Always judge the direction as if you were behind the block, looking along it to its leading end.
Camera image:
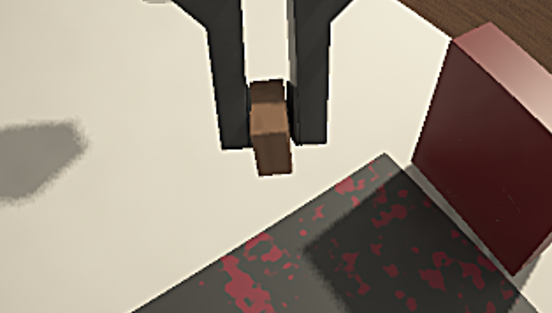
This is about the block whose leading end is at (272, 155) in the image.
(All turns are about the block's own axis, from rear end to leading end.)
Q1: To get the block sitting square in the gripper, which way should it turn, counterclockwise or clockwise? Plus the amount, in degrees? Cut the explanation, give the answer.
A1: 7° counterclockwise
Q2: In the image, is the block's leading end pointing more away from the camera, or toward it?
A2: toward
